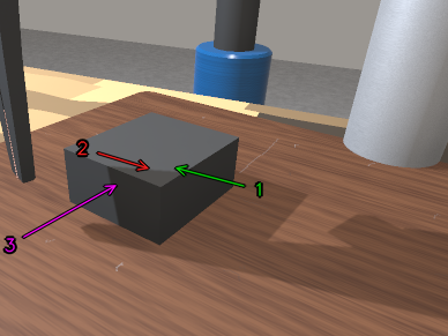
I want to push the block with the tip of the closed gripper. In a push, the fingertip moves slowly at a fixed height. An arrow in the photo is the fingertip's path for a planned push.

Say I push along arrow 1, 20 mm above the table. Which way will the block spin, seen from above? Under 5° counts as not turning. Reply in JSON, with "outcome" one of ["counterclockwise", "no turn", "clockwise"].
{"outcome": "no turn"}
